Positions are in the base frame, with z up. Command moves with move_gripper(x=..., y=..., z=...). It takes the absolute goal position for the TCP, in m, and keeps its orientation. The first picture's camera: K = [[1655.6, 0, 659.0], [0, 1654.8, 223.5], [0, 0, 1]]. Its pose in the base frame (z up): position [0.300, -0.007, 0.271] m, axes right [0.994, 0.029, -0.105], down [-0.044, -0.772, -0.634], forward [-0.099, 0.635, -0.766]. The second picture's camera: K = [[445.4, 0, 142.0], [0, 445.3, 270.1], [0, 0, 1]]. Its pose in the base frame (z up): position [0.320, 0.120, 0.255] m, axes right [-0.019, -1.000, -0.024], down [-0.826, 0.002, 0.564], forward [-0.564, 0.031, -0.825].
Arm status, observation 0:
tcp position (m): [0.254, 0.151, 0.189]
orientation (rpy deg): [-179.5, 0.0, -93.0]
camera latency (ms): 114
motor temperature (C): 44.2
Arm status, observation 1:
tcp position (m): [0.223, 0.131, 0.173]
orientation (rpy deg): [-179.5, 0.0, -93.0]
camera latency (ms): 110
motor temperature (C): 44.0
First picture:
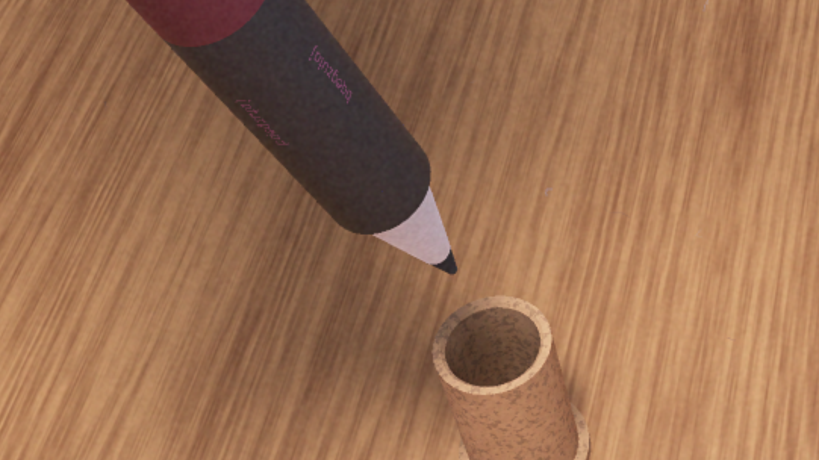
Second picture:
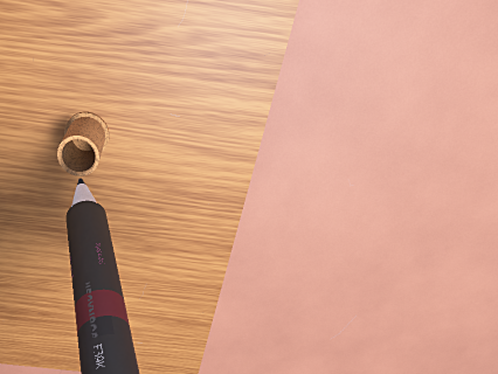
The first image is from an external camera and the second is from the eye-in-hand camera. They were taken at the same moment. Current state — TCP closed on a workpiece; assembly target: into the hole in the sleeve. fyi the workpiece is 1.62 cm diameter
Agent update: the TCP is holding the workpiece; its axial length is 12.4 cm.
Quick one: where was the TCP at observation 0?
[0.254, 0.151, 0.189]
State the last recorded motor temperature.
44.0 C
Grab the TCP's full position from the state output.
[0.223, 0.131, 0.173]
